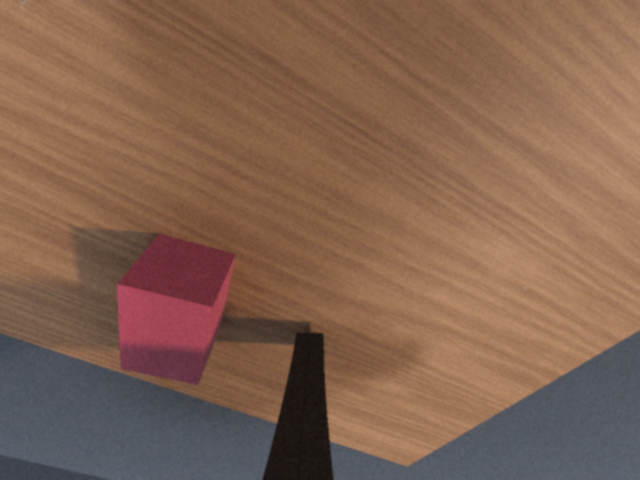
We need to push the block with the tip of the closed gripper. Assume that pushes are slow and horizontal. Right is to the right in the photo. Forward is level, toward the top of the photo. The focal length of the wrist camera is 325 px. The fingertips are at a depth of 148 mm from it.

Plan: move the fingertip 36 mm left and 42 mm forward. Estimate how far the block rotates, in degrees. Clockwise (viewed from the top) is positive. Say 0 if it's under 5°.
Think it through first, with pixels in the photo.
The push goes from [310, 342] to [217, 268].
In the photo, it goes mostly left.
The center of mass is at [179, 310]. Projected to the push's height, it's at [188, 292].
The push's line passes above the center of mass.
Pushing left, above the center of mass, turns it counterclockwise.
Answer: -28
